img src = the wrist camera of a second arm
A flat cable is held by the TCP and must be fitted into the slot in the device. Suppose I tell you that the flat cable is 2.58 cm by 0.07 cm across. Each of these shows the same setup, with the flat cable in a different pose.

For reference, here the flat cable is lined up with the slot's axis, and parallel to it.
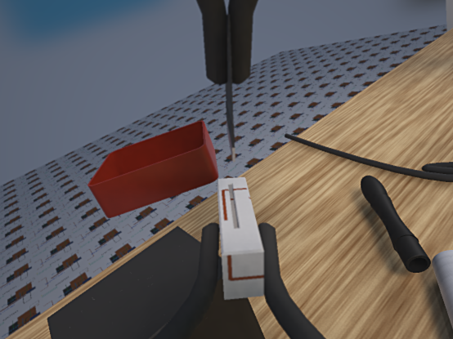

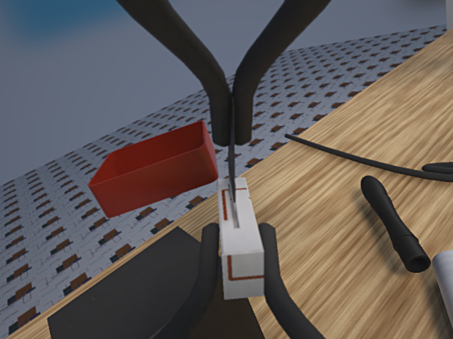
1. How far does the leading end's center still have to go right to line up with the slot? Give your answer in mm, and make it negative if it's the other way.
0

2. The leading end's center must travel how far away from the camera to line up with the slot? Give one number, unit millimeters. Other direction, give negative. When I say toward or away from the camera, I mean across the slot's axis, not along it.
-5

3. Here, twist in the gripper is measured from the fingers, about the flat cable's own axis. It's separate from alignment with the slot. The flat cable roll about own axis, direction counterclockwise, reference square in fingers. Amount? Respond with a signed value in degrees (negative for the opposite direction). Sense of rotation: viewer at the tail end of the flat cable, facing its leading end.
0
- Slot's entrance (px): [232, 203]

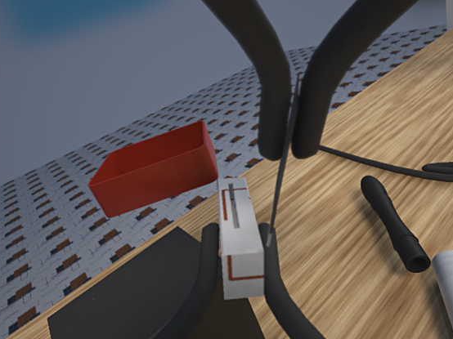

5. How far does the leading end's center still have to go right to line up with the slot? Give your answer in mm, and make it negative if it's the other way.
-12

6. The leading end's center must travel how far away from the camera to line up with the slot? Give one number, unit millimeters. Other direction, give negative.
+14

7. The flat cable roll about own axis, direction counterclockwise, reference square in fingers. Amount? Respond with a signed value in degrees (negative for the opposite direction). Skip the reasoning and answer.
-16
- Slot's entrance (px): [232, 203]

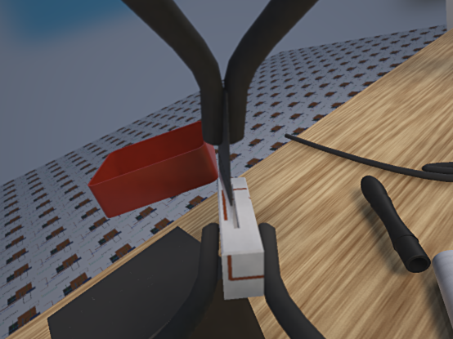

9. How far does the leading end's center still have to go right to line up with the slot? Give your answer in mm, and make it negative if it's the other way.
+2

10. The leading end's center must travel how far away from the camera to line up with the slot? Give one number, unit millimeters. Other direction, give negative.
+1

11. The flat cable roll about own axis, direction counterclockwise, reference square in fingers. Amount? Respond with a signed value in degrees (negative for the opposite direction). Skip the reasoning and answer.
0
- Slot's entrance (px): [232, 203]

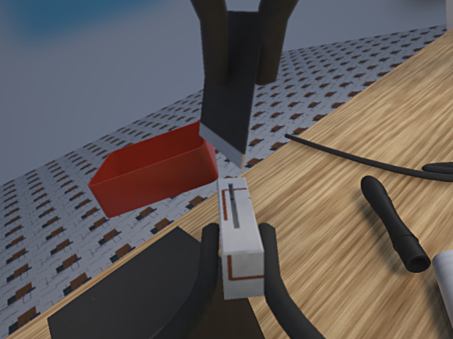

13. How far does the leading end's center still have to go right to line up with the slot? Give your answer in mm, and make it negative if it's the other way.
+4

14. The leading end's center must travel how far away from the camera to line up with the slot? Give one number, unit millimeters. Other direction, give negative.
+7

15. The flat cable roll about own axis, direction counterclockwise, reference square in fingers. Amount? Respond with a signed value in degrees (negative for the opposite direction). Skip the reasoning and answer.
+24
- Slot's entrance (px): [232, 203]

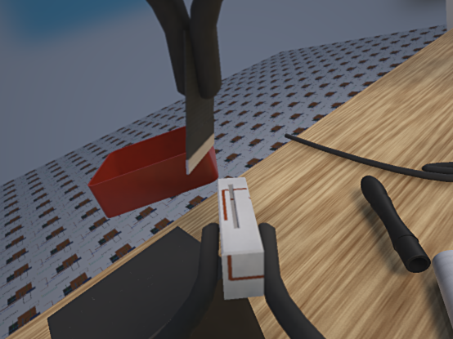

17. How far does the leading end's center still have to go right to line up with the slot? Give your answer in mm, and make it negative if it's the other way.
+9

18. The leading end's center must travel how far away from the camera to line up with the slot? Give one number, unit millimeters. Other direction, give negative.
0

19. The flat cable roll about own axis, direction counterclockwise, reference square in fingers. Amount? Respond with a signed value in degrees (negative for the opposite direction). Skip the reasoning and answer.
0
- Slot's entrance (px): [232, 203]
